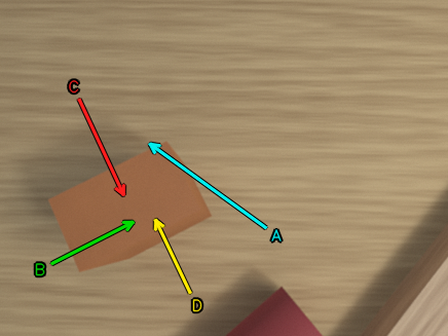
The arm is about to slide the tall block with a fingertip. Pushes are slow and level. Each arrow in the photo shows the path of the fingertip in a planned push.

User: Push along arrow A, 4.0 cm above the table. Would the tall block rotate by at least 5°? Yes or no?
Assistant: Yes
